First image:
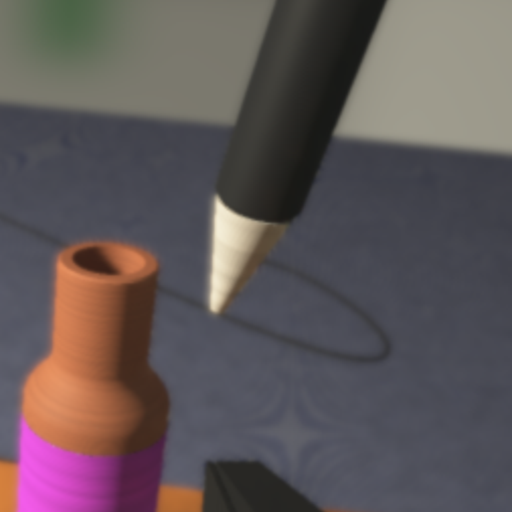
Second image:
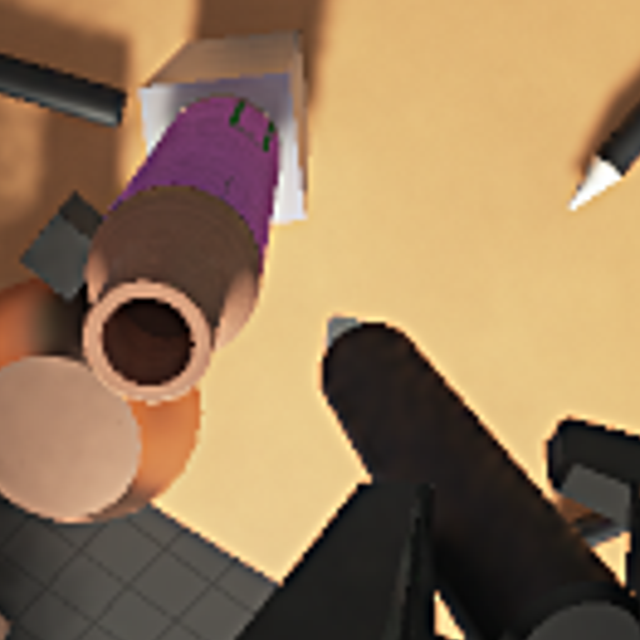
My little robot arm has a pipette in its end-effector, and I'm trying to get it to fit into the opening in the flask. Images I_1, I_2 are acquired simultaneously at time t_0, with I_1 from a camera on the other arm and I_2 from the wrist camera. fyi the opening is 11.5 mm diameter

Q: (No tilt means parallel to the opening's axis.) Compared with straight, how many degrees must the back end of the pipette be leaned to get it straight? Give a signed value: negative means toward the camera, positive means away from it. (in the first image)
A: +8°

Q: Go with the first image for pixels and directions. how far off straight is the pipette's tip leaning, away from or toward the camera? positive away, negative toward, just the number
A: +8°

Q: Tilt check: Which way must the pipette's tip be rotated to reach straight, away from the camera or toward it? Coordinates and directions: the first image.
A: The tip must be rotated 8° toward the camera.

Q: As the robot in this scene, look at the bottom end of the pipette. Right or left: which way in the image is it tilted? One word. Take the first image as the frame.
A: left

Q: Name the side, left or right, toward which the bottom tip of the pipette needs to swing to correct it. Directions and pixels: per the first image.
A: right

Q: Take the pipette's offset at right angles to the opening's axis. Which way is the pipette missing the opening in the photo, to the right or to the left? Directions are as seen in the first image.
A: It's missing it to the right.

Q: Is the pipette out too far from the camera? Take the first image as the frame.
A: No

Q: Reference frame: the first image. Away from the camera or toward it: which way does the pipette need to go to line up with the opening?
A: away

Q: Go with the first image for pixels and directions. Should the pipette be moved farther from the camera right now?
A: Yes
